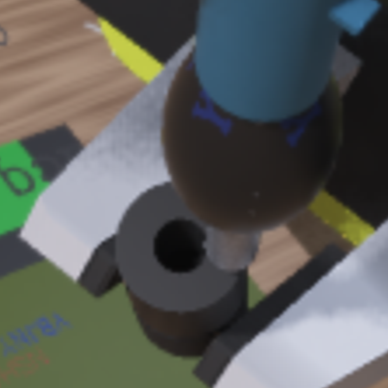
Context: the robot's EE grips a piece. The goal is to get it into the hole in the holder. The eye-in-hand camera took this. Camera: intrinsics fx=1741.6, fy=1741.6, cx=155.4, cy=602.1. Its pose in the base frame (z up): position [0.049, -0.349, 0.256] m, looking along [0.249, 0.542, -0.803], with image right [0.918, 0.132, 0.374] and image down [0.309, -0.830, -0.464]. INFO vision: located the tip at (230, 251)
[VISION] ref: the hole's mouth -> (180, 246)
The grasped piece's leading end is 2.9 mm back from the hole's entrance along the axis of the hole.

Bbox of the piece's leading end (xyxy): [211, 232, 250, 269]
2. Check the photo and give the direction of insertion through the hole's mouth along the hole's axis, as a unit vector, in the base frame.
[0.31, 0.53, -0.79]
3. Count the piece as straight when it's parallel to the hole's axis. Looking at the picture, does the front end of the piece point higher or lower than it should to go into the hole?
lower
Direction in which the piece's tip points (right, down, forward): [-0.02, 0.19, 0.98]
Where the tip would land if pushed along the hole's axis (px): (231, 259)
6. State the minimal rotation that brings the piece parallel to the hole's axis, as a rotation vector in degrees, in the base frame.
[10, -3, 2]
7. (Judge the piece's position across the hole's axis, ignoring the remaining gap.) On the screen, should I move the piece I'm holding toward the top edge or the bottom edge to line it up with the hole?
top
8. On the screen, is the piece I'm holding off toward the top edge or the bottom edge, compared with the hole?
bottom
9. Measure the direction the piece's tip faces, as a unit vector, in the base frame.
[0.28, 0.37, -0.89]
